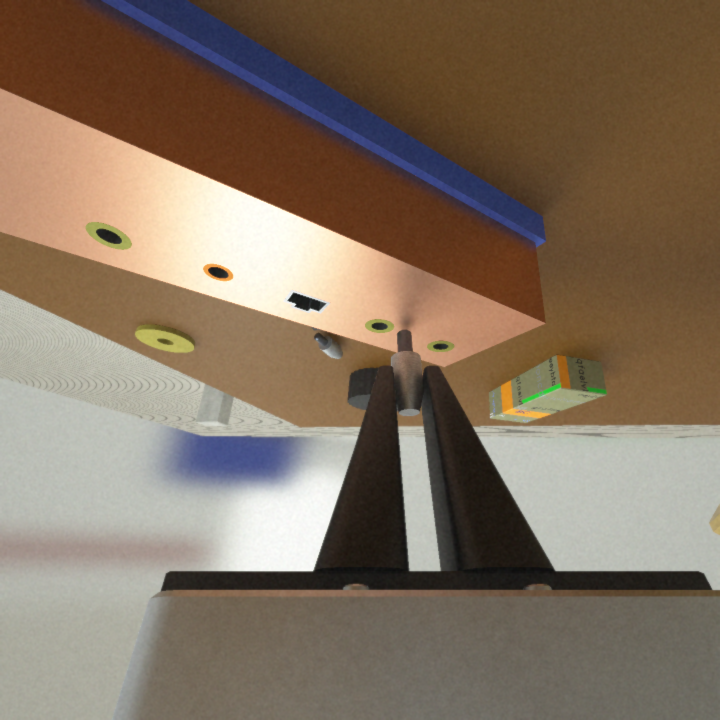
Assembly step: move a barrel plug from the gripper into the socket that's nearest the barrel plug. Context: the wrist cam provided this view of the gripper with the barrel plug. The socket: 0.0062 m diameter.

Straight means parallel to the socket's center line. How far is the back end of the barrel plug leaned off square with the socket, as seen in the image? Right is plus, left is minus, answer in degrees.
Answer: 4.7°
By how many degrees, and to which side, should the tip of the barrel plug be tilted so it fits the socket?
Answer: 4.7° to the right
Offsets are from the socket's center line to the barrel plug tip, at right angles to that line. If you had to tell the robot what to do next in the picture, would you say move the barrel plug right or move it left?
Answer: I'd say move it left.
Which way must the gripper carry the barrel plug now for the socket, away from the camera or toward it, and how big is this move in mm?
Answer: Toward the camera, 1.3 mm.
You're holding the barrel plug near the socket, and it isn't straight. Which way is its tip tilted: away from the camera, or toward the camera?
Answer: away
